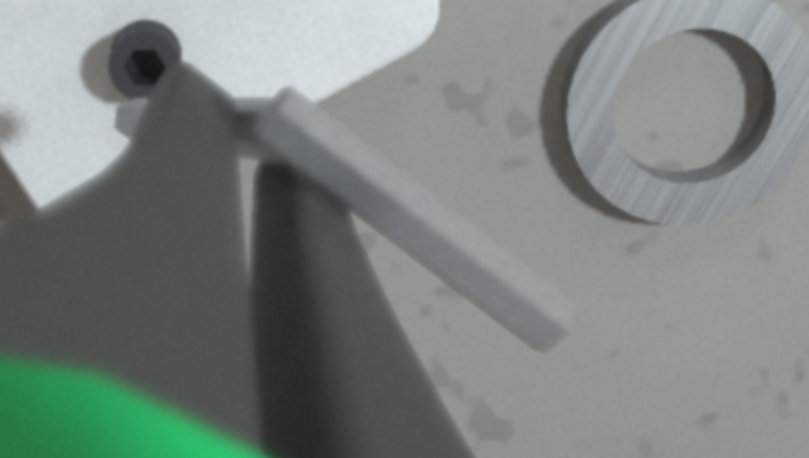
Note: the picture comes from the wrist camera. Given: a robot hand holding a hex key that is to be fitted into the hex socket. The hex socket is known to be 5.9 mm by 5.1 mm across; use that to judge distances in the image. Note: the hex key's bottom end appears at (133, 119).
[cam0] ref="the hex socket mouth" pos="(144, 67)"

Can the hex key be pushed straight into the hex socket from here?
Not yet. Tilt the hex key's back end 10 degrees left and 20 degrees farther from the camera, pivoting on its tip. Turn it 22 degrees clockwise, as seen from its back end. Shift the hex key 0.6 mm right. Then slide it straight in.
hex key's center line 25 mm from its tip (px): (171, 122)
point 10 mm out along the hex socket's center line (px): (141, 89)
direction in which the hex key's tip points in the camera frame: [-0.23, -0.01, 0.97]
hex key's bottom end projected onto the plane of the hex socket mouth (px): (139, 68)
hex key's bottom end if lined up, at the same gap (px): (138, 118)
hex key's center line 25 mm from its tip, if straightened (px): (123, 193)
